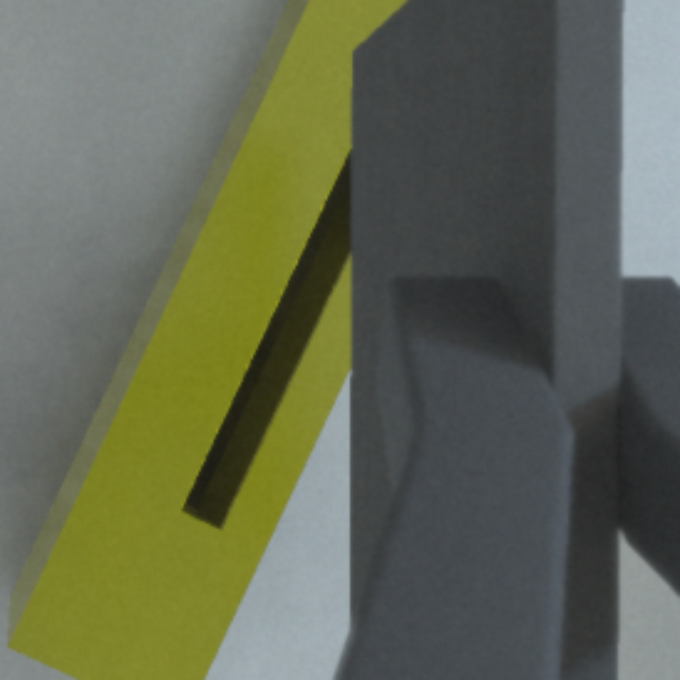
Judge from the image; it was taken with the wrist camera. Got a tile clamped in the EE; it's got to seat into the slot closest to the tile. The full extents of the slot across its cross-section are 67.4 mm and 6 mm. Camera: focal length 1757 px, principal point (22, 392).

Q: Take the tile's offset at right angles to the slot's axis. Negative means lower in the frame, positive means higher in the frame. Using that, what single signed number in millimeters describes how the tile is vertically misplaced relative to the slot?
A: -5.9 mm
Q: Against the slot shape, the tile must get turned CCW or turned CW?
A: CW
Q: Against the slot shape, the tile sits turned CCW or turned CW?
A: CCW
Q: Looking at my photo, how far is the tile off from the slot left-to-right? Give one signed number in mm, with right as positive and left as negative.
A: +1.4 mm
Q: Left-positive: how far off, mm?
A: -1.4 mm
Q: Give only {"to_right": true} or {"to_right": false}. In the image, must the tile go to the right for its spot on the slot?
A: {"to_right": false}
